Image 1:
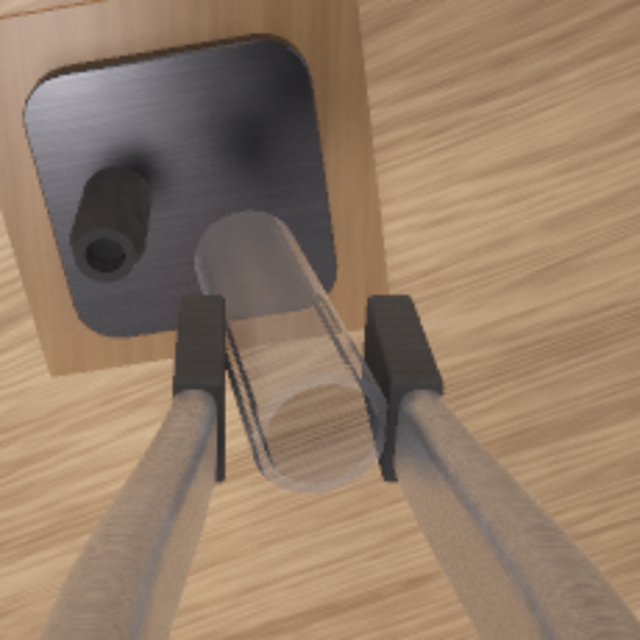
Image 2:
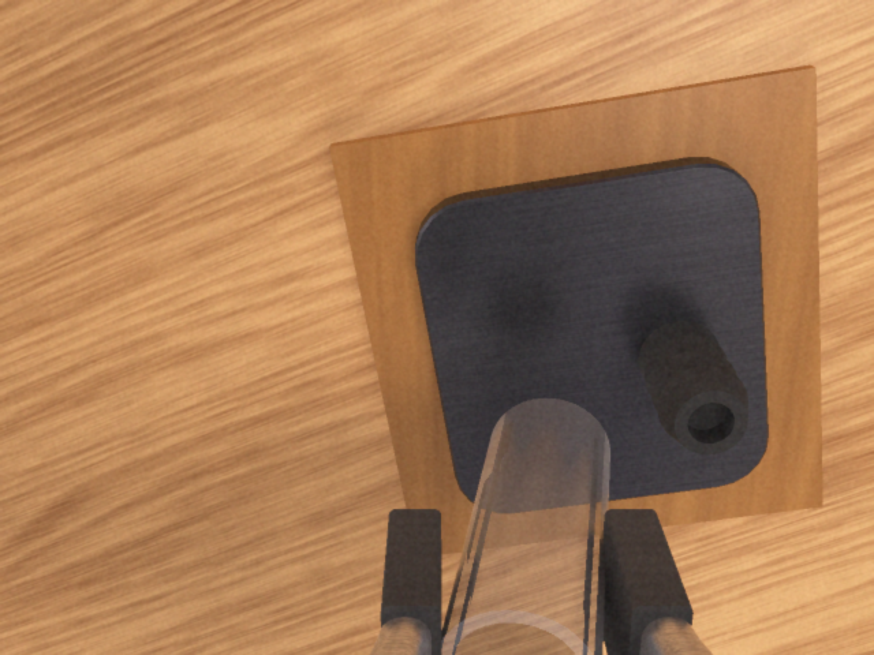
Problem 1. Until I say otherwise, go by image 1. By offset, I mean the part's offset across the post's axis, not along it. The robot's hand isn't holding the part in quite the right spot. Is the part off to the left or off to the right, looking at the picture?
It's off to the right.
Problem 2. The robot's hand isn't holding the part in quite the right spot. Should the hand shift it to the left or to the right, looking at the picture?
It should shift it to the left.
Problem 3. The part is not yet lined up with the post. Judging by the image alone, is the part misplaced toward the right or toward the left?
Toward the right
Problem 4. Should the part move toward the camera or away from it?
away
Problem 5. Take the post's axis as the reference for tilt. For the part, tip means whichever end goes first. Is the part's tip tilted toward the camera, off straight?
No.
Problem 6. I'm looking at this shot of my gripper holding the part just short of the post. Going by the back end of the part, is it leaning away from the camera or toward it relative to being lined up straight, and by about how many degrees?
Toward the camera, 2°
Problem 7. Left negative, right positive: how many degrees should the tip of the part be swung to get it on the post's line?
9°
